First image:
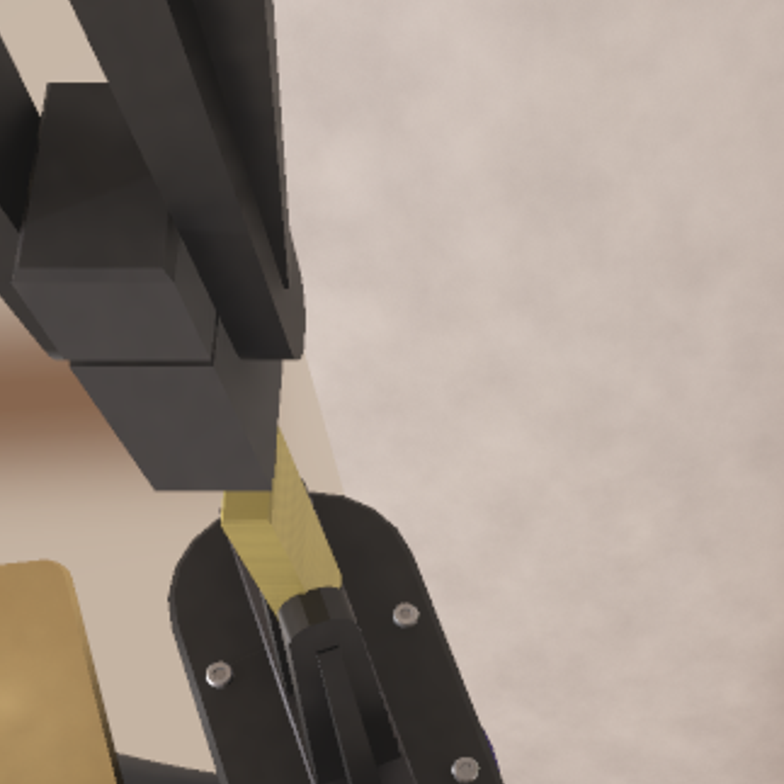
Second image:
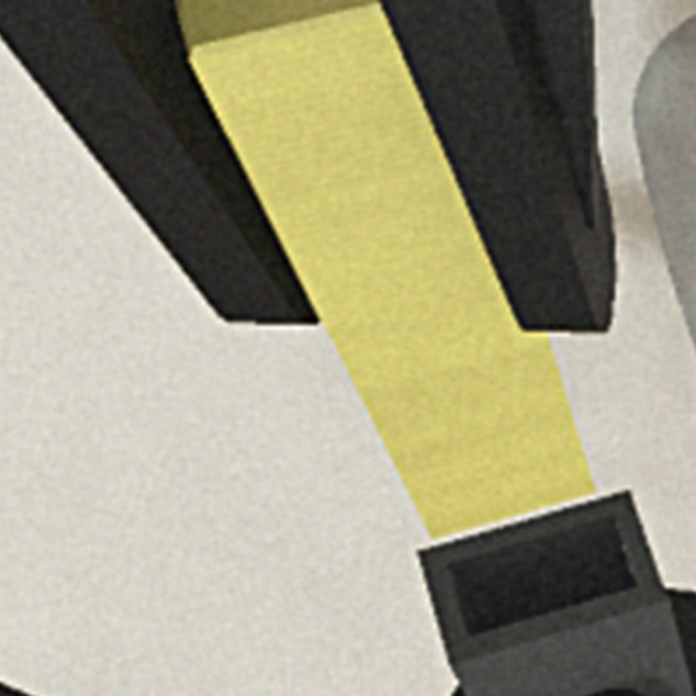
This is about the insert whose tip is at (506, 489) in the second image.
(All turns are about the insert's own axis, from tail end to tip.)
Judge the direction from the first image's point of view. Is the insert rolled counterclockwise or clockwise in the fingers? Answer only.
Clockwise
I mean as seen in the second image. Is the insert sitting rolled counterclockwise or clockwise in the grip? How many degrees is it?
Counterclockwise, 21 degrees
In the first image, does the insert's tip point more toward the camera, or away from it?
Toward
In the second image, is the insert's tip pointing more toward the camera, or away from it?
Away
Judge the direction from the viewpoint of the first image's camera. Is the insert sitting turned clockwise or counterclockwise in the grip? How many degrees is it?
Clockwise, 21 degrees
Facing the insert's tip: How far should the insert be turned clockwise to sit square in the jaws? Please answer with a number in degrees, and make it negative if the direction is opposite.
-21
